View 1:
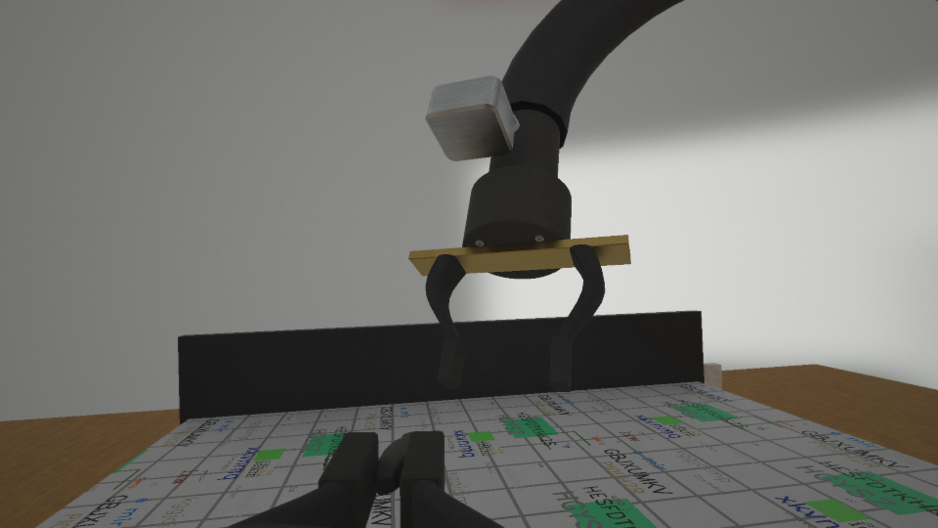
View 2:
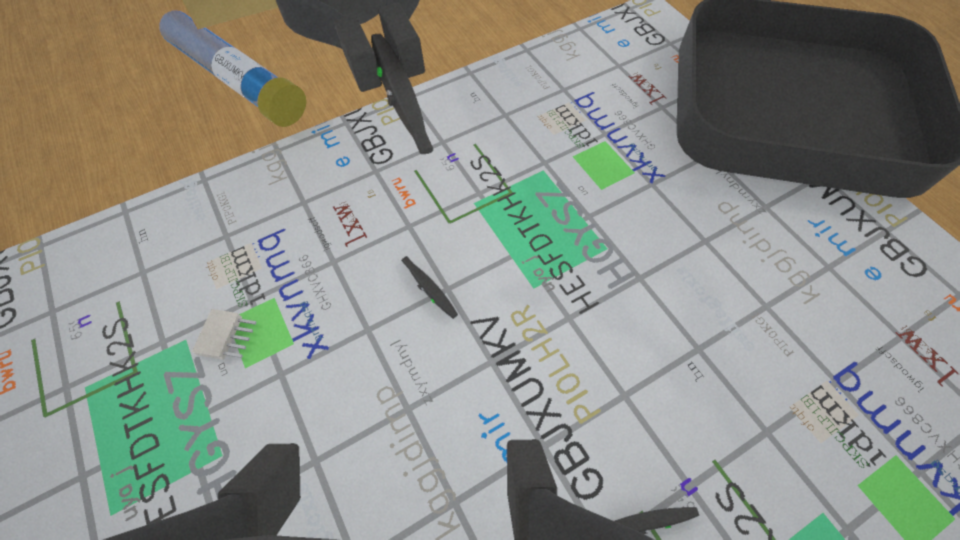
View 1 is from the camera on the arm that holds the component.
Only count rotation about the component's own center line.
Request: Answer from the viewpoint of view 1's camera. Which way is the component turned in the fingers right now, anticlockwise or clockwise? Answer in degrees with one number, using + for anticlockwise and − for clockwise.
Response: 17

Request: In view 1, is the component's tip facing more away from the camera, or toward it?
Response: away

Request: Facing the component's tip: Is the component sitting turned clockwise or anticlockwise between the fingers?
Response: clockwise

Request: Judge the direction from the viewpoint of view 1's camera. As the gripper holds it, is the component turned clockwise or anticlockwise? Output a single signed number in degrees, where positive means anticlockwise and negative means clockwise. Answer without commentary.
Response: 17
